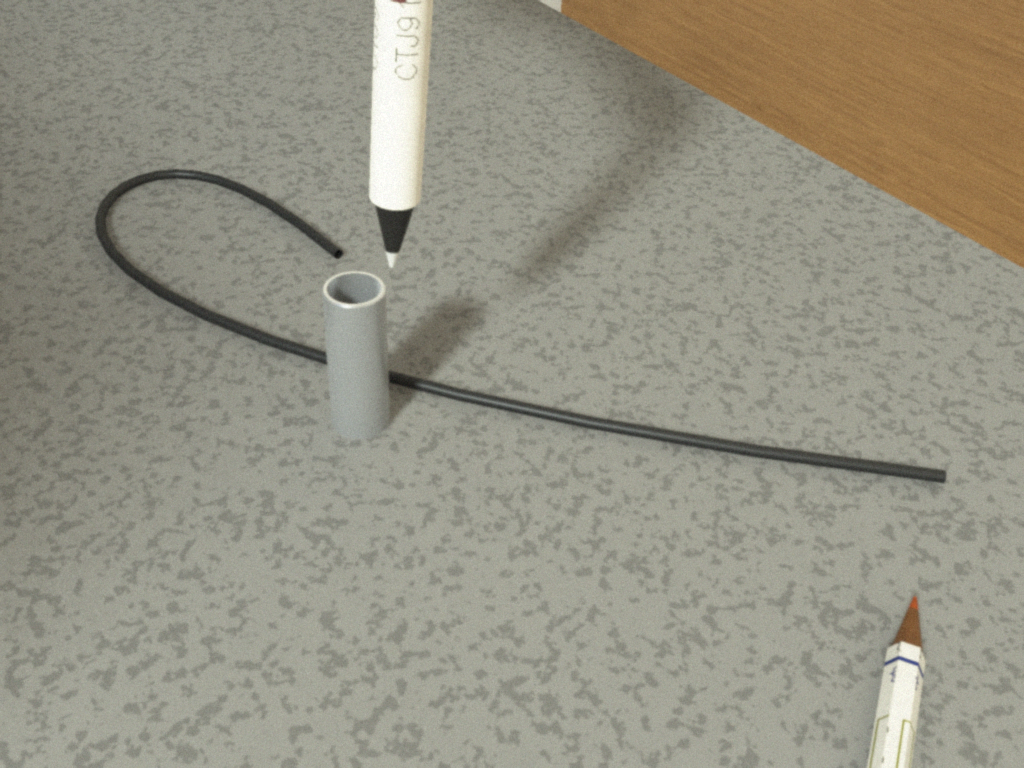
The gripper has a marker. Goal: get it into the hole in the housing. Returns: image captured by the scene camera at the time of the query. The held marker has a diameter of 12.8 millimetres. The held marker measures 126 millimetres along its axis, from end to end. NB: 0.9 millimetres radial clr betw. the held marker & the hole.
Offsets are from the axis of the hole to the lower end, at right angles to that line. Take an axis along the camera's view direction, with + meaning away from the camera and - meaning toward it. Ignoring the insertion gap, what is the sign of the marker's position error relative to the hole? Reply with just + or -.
-

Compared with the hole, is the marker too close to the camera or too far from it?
Too close
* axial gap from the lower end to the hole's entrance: 8.6 mm

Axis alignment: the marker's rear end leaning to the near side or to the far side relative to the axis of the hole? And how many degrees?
0°
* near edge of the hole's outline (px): (354, 303)
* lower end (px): (391, 266)
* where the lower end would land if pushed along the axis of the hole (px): (392, 293)
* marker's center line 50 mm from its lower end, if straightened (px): (387, 86)

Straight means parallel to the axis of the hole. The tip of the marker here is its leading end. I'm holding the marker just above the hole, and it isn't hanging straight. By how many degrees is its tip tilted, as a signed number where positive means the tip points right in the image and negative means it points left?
-3°

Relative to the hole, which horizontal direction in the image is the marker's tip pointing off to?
Left
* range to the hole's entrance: 29.1 cm
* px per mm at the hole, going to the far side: 2.1
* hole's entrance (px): (354, 288)
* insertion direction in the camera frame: [-0.05, 0.78, 0.63]
